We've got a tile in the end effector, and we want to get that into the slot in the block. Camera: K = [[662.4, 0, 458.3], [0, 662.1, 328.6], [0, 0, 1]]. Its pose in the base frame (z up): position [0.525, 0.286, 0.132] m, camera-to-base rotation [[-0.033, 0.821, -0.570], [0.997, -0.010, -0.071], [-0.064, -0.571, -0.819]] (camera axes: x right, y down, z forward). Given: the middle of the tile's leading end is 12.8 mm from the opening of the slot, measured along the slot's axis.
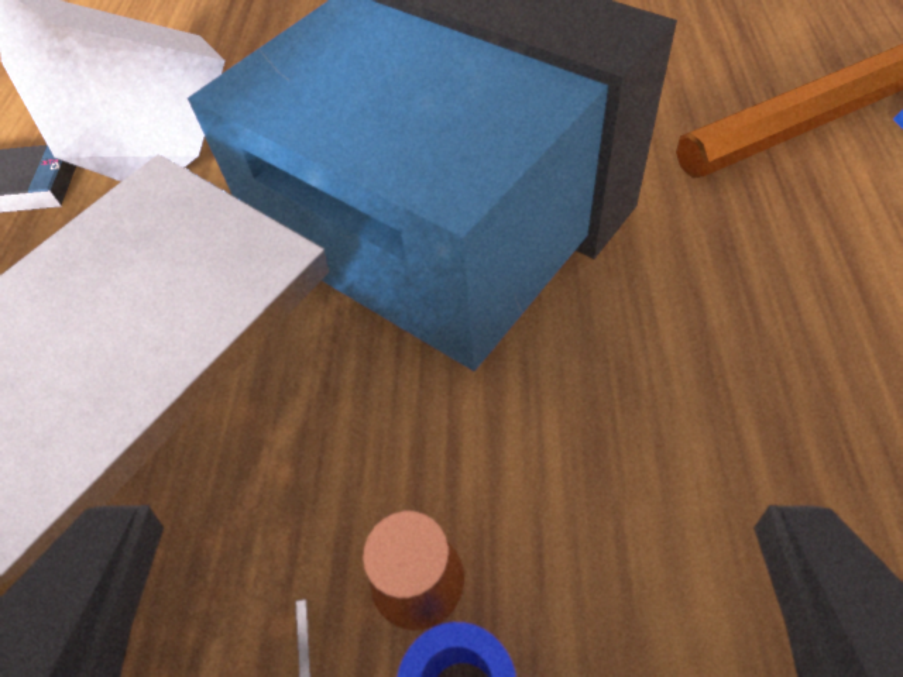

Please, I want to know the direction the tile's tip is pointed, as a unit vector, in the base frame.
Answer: [-0.85, 0.53, 0.00]

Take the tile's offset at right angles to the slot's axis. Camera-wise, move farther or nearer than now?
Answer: Nearer

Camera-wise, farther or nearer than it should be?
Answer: Farther

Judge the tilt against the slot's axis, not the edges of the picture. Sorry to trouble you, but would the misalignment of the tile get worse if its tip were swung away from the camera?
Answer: Yes

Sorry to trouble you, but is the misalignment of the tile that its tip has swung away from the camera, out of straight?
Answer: Yes

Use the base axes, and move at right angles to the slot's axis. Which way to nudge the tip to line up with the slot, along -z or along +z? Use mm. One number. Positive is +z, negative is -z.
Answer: -4.7

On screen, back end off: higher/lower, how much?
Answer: Lower, 2.2°

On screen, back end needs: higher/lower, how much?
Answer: Higher, 2.2°

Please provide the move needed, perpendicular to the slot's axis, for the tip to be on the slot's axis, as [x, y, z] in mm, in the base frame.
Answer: [4.1, 5.8, -4.7]

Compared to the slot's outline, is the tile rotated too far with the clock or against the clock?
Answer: with

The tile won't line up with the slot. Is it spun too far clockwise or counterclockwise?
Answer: It's spun 6.0° too far clockwise.

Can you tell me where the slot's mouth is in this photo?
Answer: (321, 203)

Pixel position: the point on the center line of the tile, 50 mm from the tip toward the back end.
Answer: (19, 409)

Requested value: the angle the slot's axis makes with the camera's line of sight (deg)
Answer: 65.3°

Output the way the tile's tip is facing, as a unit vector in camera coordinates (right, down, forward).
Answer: [0.55, -0.70, 0.44]

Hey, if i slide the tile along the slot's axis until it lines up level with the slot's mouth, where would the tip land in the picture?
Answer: (289, 172)
